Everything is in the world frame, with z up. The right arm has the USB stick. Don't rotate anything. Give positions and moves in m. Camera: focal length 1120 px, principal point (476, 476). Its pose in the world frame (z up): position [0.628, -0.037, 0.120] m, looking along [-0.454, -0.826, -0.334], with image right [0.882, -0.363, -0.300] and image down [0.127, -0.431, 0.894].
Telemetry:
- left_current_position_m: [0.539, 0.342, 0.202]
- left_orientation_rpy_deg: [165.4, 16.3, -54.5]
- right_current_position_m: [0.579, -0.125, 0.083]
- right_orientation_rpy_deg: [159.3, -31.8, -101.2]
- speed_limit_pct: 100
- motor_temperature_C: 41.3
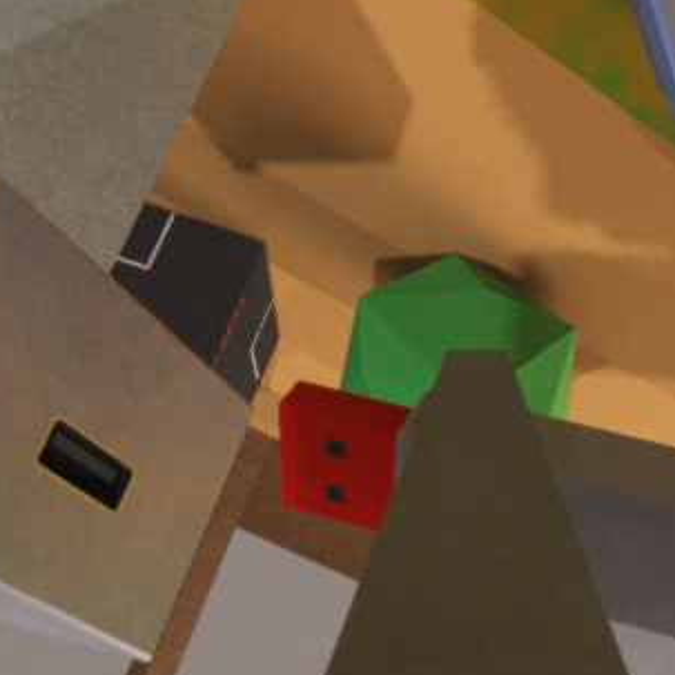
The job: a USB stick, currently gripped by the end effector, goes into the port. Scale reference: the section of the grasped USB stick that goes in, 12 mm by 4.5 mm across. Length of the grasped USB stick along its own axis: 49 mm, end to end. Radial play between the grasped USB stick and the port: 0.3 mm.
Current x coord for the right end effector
0.579 m
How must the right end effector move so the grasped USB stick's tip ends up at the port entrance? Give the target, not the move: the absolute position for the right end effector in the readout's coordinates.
[0.554, -0.127, 0.088]
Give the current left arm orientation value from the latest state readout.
[165.4, 16.3, -54.5]
